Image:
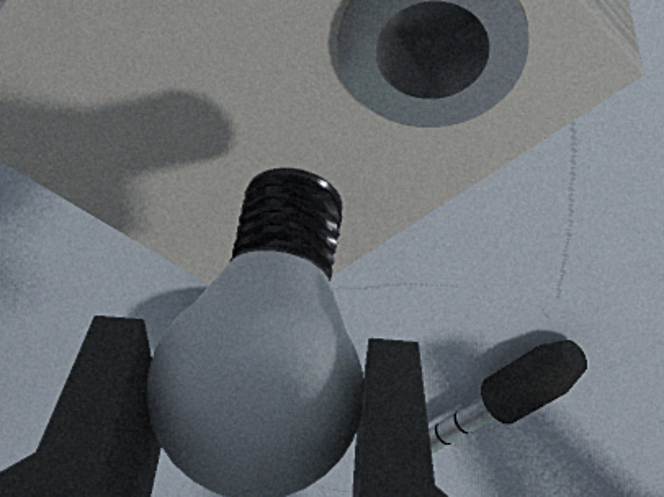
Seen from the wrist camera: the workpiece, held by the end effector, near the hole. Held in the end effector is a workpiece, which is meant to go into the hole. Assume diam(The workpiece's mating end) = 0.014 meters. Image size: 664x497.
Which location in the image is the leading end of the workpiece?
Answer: (295, 198)

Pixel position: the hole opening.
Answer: (432, 52)

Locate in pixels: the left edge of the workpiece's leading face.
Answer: (247, 192)

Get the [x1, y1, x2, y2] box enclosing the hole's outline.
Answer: [375, 1, 489, 98]

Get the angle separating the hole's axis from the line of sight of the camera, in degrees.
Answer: 36°

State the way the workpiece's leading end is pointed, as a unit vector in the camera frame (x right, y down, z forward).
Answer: [0.13, -0.89, 0.44]

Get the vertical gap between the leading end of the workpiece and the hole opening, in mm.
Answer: 17 mm

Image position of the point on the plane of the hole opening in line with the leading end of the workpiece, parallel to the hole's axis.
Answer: (304, 118)

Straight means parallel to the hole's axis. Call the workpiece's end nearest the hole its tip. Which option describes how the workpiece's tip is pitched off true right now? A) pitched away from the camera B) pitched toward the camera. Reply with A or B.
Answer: B

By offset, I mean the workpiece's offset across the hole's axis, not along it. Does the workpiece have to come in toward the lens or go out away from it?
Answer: in

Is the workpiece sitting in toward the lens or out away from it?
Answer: out
